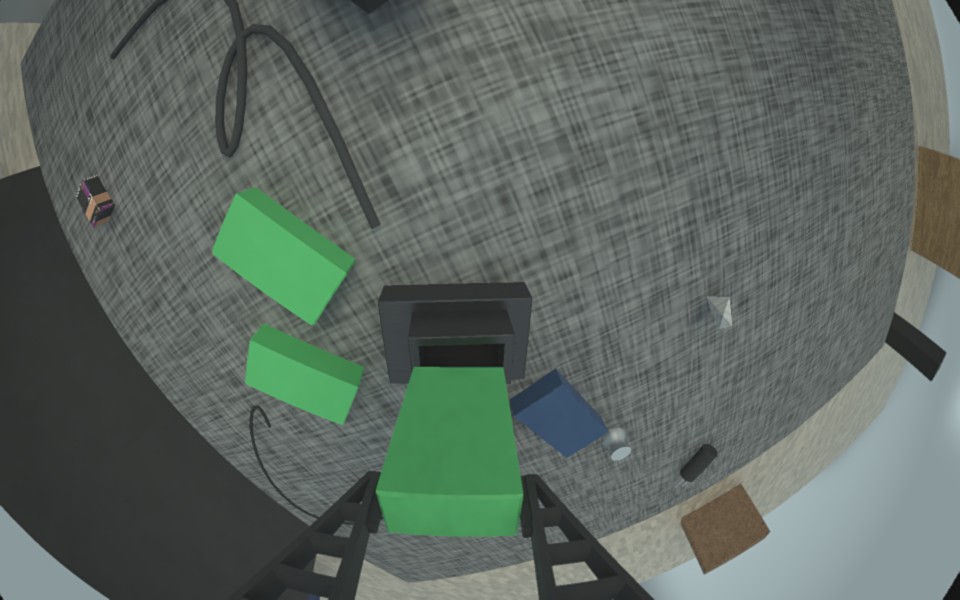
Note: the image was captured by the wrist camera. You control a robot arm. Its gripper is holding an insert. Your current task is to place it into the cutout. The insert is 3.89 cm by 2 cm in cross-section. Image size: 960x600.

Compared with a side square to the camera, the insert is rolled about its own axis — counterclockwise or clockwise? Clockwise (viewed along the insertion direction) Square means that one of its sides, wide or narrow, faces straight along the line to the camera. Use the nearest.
counterclockwise
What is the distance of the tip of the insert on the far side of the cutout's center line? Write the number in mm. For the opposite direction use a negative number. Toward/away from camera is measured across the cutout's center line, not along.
4.4
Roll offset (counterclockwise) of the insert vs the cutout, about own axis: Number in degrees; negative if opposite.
0
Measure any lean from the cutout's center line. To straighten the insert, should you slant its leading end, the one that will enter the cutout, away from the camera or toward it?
toward
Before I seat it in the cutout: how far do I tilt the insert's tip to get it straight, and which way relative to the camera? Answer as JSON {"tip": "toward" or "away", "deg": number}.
{"tip": "toward", "deg": 9}
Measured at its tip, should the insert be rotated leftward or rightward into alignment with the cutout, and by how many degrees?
Leftward, 4°
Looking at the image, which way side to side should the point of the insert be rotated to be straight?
Left
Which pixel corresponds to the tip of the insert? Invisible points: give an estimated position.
(458, 385)
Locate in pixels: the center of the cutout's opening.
(462, 362)
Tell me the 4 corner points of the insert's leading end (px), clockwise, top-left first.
(416, 367), (500, 368), (499, 402), (419, 401)
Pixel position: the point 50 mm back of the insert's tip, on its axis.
(453, 463)
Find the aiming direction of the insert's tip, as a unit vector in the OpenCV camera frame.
[0.00, -0.29, 0.96]
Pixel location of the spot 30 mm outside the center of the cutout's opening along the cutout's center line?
(465, 407)
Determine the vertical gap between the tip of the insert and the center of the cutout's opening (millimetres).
11.1 mm
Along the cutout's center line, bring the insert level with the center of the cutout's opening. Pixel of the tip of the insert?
(457, 370)
